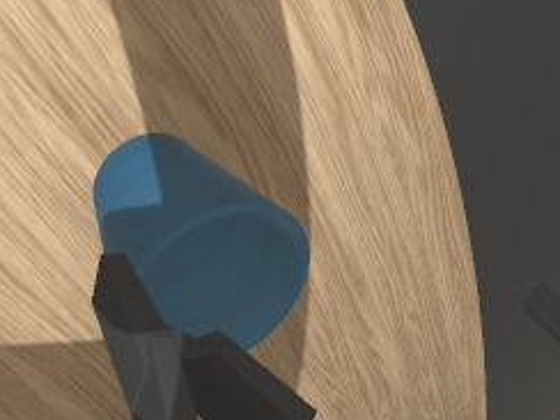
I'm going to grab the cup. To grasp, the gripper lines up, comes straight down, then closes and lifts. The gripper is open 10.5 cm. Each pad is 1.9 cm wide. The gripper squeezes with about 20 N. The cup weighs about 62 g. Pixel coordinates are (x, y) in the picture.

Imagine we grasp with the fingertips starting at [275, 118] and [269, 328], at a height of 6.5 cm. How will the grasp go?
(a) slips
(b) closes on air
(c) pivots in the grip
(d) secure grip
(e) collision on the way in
a
